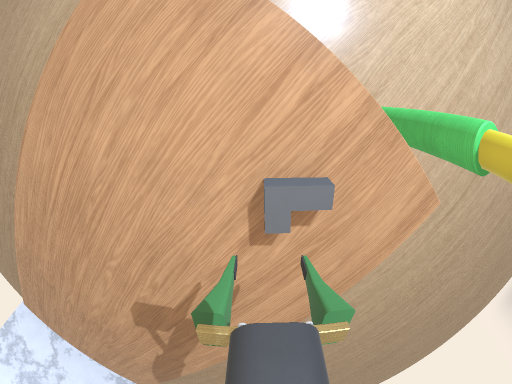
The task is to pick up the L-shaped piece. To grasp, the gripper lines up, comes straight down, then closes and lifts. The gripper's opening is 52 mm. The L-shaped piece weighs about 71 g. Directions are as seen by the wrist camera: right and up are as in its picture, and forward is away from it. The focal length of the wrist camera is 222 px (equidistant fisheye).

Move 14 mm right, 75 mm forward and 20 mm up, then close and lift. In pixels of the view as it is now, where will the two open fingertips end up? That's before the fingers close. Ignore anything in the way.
[254, 222] and [300, 222]

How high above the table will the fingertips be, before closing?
17 mm

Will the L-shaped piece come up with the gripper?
Yes.
